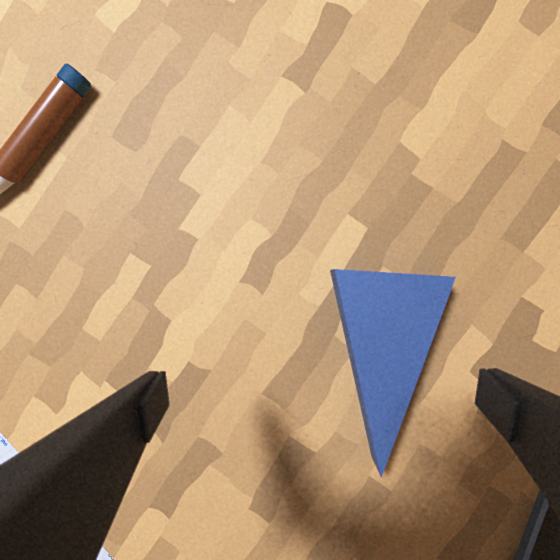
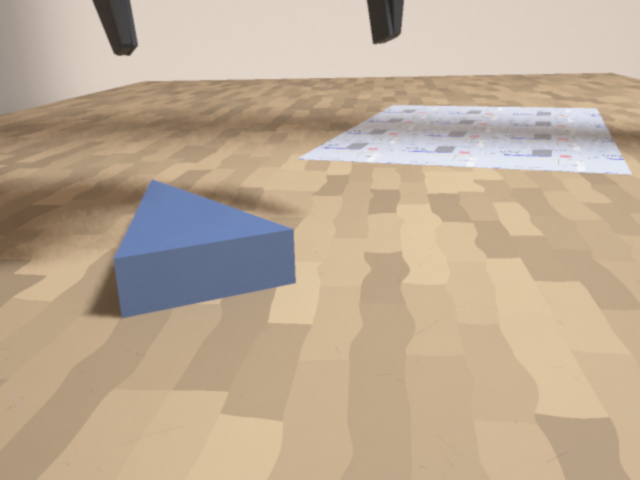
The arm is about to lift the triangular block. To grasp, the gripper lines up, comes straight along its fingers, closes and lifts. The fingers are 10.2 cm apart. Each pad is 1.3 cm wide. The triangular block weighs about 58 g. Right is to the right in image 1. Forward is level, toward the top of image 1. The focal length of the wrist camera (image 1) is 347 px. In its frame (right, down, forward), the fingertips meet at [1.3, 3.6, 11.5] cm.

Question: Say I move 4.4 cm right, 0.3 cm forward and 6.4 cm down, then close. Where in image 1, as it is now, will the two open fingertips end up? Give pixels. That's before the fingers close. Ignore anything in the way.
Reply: [295, 344] and [496, 342]

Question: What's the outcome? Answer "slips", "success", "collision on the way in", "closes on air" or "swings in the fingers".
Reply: success

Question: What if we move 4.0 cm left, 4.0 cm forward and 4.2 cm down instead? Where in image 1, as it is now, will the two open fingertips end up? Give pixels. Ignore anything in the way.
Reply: [113, 271] and [335, 268]

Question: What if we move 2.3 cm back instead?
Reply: [168, 456] and [475, 456]

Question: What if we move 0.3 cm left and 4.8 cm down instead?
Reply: [196, 355] and [413, 353]

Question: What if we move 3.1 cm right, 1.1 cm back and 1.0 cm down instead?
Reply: [263, 410] and [550, 409]

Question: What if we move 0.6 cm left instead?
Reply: [149, 387] and [456, 385]

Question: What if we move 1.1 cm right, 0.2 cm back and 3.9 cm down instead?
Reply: [221, 365] and [452, 363]
